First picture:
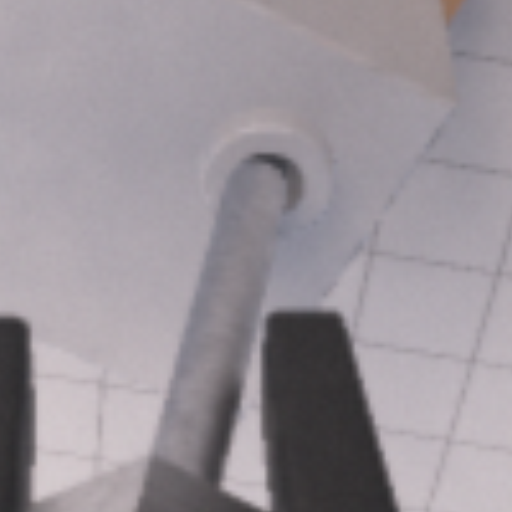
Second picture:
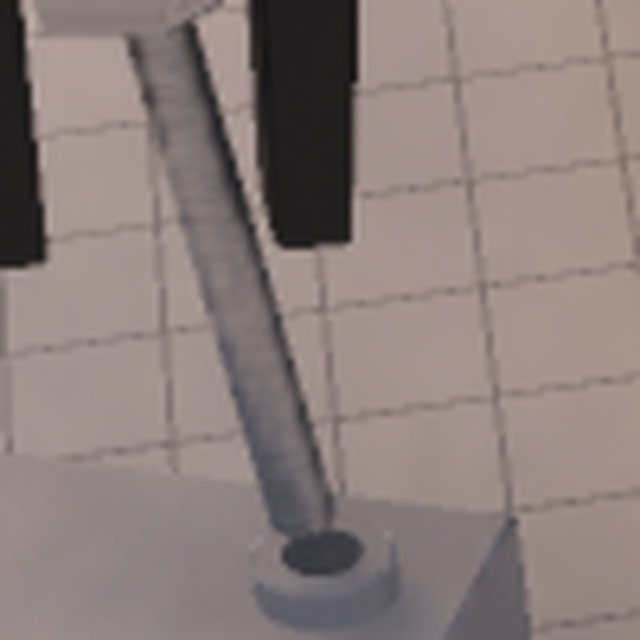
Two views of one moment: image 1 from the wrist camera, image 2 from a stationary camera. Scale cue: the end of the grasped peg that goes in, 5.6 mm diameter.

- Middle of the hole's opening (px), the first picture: (267, 185)
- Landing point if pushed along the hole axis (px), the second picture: (309, 545)
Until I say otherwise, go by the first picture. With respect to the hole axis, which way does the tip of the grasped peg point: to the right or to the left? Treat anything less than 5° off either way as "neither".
Right
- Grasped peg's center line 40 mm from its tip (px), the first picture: (186, 465)
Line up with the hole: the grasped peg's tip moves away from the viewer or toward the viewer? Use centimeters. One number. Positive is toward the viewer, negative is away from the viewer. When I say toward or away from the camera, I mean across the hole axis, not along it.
-0.13
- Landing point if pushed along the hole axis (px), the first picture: (257, 172)
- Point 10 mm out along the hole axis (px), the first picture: (266, 244)
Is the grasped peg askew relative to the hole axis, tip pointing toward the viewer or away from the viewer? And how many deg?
Away, 1°
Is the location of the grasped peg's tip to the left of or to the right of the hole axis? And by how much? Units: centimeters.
Left, 0.09 cm
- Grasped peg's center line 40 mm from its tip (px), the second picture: (180, 100)
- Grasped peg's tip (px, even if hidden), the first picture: (257, 185)
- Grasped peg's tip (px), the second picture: (305, 522)
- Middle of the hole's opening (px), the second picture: (322, 552)
